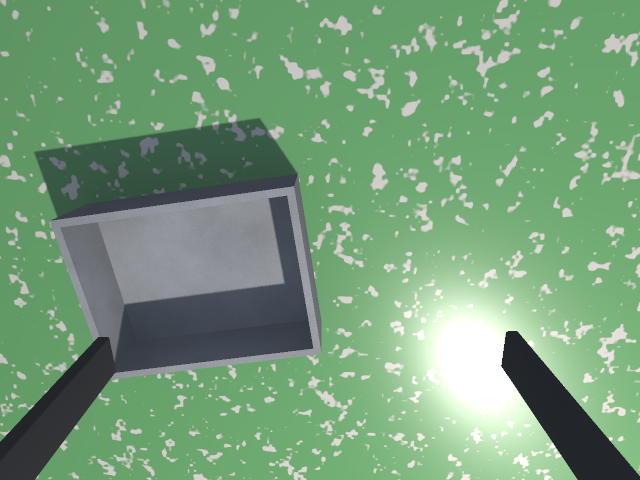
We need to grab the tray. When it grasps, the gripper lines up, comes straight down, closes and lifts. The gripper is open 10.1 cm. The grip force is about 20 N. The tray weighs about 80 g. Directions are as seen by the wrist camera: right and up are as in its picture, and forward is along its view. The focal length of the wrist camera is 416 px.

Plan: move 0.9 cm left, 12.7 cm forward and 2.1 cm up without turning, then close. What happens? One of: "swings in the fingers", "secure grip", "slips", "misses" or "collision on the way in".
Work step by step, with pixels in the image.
Open fingertips: [209, 255] and [387, 252]
Their height above the table: 1.2 cm
Way in: clear.
The fingers overlap it by 2.4 cm from their tips.
Width at the pads: 0.4 cm
Once gripped, the pads press on it head-on.
Weight: about 80 g
Center of mass: [204, 273], 5.9 cm horizontally from the middle of where it's gripped
The pads can hold that.
Answer: secure grip

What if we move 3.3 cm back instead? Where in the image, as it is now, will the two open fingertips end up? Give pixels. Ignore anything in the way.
[24, 402] and [582, 395]

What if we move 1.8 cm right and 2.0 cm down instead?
[182, 429] and [571, 424]
